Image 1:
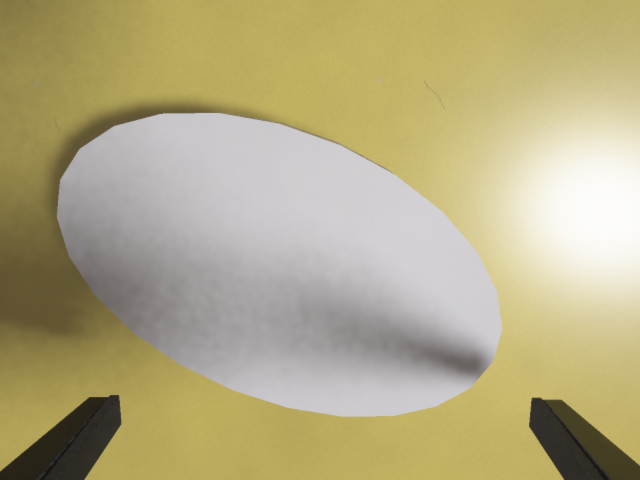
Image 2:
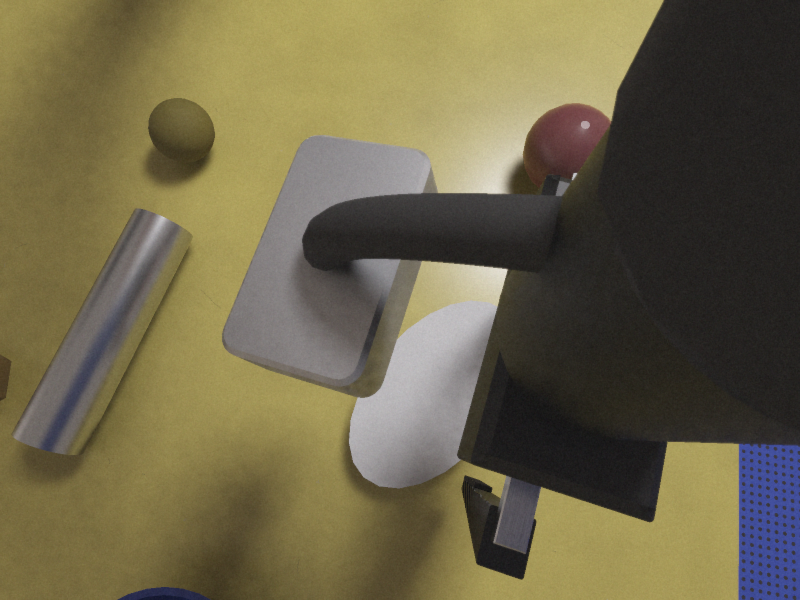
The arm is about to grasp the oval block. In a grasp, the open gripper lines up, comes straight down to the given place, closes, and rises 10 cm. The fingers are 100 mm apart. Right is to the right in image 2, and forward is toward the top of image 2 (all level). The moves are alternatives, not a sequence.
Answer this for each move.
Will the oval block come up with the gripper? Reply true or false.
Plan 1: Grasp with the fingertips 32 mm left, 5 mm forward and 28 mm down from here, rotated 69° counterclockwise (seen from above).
true
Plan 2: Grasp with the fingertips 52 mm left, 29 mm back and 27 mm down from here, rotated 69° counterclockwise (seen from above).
true
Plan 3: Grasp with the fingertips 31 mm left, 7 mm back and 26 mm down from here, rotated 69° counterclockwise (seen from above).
true
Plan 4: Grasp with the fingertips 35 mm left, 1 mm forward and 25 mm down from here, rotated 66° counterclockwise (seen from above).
true
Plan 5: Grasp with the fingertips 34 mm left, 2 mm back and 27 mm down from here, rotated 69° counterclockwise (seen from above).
true
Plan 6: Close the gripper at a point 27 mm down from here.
false
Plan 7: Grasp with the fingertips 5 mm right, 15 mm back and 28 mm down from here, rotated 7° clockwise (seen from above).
false
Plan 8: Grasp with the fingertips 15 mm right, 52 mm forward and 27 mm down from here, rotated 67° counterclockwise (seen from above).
false
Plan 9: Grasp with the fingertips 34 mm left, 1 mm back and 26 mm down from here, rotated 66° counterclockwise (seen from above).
true
